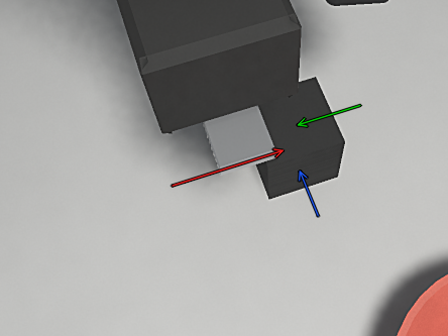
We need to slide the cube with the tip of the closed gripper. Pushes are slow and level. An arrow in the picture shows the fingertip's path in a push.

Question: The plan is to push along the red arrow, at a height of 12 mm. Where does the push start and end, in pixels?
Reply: From [172, 185] to [282, 150]

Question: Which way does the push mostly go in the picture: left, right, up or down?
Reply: right

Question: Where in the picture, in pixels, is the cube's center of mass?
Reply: [291, 139]

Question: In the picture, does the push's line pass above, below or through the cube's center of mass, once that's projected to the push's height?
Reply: Through it

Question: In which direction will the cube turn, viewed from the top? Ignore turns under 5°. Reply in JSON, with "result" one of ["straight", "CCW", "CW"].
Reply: {"result": "straight"}
